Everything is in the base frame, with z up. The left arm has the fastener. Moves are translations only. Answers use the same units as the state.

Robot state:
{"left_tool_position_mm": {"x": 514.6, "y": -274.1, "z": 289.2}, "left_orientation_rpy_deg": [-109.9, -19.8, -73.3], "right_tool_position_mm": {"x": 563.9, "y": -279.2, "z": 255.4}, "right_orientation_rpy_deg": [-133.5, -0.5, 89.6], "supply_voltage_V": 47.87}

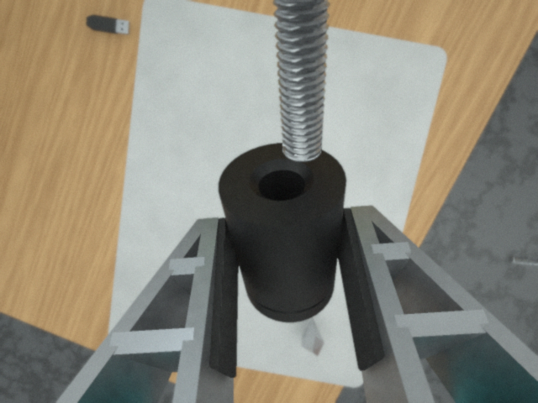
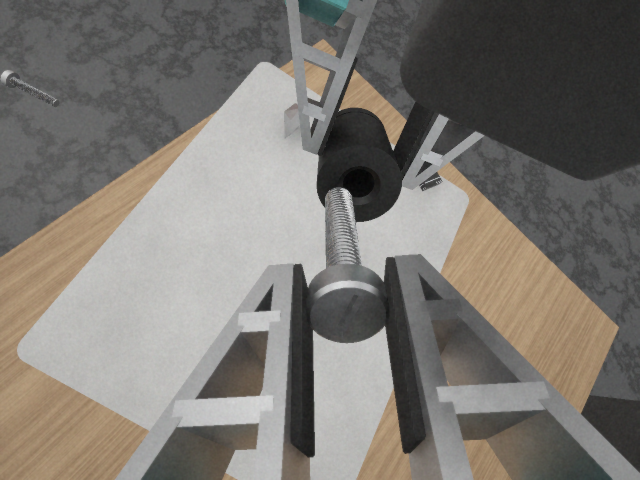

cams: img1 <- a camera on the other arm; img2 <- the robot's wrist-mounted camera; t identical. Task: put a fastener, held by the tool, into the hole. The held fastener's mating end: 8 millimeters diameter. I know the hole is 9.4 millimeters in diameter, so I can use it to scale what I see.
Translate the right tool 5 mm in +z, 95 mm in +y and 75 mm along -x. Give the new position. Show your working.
Now at {"x": 563.9, "y": -279.2, "z": 255.4}
Move by {"x": -75.0, "y": 95.0, "z": 5.0}
x: 563.9 - 75.0 = 488.9
y: -279.2 + 95.0 = -184.2
z: 255.4 + 5.0 = 260.4
Answer: {"x": 488.9, "y": -184.2, "z": 260.4}
